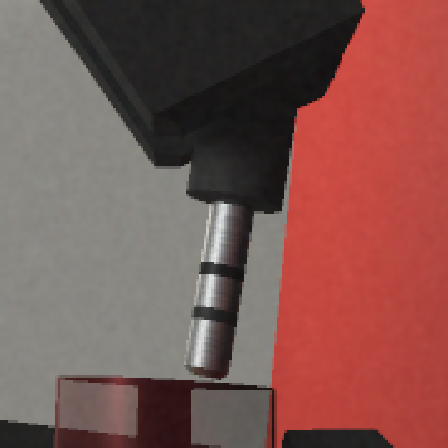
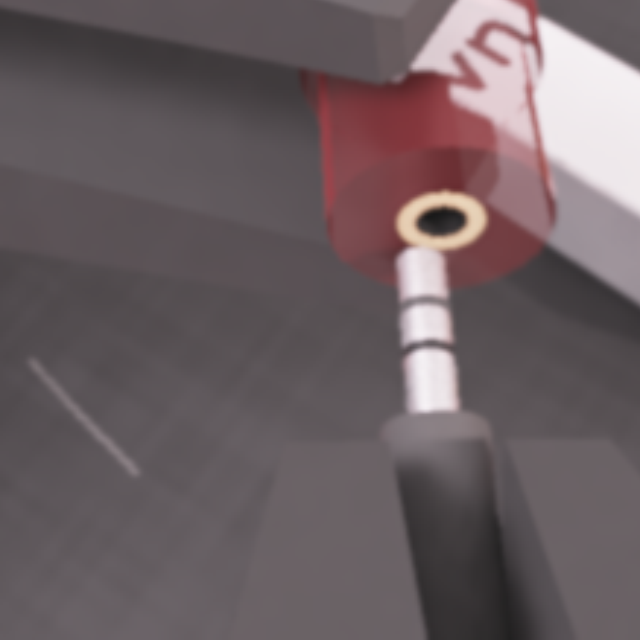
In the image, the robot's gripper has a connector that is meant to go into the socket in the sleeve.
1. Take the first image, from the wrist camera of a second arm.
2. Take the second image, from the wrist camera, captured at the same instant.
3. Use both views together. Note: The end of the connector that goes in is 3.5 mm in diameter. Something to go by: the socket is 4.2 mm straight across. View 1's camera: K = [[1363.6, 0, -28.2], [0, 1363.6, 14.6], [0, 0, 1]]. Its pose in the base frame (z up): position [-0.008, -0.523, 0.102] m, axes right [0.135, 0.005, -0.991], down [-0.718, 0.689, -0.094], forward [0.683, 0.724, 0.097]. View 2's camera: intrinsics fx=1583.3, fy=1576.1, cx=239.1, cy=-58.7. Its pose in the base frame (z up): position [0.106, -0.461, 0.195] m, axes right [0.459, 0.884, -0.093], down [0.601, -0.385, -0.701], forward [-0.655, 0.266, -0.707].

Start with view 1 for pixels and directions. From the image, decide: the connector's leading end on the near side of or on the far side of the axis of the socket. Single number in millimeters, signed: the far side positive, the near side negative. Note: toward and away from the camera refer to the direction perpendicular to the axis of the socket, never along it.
-1

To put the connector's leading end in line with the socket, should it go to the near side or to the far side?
Far side

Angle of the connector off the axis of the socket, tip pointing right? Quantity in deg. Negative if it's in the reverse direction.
-9

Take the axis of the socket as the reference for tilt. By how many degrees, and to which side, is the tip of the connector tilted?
9° to the left

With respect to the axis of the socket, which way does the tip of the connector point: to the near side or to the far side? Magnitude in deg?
0°

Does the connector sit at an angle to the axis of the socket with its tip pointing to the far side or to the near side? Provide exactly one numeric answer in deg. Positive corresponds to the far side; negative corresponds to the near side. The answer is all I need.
0
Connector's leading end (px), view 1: [205, 376]
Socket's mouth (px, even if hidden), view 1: [165, 383]
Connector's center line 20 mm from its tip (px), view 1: [245, 130]
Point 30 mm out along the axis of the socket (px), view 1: [170, 23]
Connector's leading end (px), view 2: [420, 254]
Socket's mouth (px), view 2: [441, 221]
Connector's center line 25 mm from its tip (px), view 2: [448, 591]
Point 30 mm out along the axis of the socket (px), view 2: [491, 610]
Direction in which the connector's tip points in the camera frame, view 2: [0.00, -0.77, 0.63]
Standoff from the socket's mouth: 1 mm
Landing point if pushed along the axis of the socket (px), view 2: [419, 247]
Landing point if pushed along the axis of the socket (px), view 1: [205, 384]
